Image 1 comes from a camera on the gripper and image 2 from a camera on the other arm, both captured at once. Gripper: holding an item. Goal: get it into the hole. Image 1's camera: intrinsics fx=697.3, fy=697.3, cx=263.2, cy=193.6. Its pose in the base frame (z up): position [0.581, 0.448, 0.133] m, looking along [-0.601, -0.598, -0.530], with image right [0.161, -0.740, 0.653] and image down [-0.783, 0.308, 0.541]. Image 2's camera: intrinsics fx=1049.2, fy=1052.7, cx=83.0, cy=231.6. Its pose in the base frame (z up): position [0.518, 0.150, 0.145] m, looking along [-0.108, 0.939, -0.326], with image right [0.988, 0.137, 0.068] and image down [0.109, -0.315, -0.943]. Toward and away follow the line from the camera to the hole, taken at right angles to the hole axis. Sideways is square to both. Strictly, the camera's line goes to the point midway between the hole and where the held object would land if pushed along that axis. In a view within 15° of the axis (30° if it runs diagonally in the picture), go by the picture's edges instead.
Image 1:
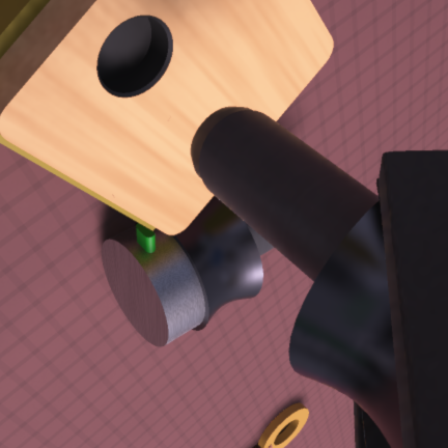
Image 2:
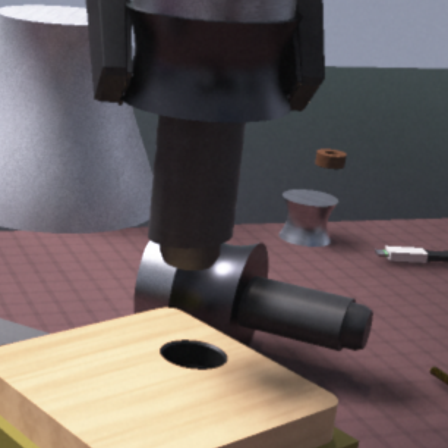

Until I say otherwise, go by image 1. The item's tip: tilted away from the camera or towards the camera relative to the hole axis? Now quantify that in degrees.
Towards, 1°

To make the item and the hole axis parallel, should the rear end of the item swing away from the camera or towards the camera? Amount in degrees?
Towards, 1°

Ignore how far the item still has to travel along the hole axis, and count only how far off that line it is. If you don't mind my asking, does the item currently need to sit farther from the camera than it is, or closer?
closer

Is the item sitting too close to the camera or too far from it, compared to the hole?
Too far
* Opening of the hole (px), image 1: [136, 57]
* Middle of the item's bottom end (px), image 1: [218, 137]
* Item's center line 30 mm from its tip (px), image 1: [347, 240]
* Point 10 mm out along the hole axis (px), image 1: [168, 82]
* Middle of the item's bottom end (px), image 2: [188, 260]
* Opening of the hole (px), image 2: [193, 354]
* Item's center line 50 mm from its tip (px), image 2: [209, 45]
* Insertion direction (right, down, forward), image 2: [-0.07, 0.94, 0.33]
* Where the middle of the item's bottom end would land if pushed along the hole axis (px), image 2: [178, 354]
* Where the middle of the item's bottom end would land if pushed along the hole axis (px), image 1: [139, 74]

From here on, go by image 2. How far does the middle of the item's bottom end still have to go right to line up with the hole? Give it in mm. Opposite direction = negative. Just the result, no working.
3.6

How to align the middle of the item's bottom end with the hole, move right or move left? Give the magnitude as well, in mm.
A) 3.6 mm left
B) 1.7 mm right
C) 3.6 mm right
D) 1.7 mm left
C
